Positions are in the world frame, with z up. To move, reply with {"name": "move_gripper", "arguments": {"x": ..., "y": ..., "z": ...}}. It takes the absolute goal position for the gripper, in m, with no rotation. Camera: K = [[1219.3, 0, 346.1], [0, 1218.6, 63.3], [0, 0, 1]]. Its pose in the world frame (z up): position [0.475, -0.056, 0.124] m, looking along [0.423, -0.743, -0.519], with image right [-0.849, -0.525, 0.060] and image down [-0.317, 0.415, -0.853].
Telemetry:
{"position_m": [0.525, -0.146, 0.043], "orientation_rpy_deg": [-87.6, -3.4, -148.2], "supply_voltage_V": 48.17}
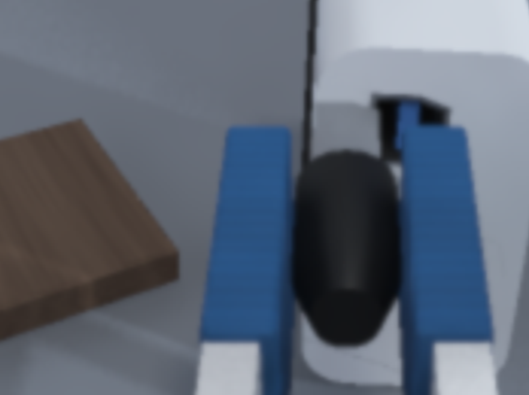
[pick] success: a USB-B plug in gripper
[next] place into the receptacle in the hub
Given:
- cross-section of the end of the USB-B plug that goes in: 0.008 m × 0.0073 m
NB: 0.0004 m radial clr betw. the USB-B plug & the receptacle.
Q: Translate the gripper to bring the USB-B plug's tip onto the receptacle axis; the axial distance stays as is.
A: {"name": "move_gripper", "arguments": {"x": 0.519, "y": -0.150, "z": 0.043}}
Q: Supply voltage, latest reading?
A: 48.17 V
